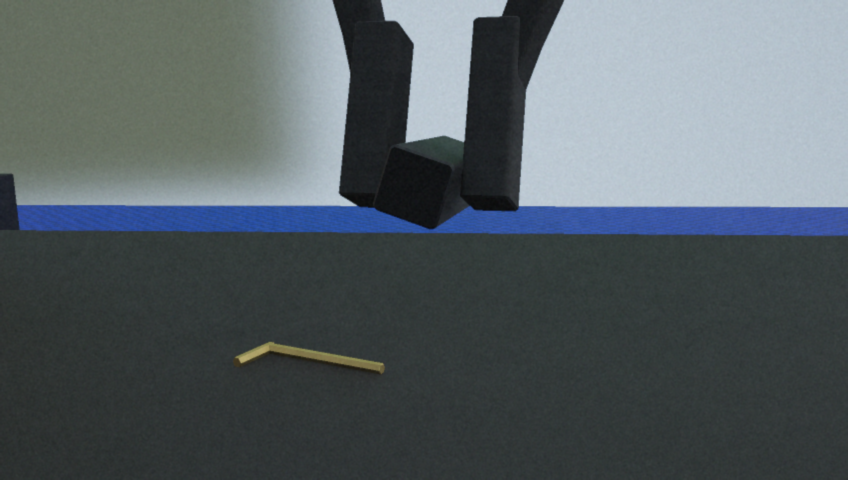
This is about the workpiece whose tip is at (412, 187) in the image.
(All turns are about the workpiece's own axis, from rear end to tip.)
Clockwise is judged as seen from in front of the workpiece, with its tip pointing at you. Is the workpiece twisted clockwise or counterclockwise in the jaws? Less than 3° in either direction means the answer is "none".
clockwise
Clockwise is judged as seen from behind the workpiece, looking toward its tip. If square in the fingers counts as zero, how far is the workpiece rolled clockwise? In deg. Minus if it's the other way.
-18
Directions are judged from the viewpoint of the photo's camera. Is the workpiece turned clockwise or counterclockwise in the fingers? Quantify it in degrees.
clockwise, 18°
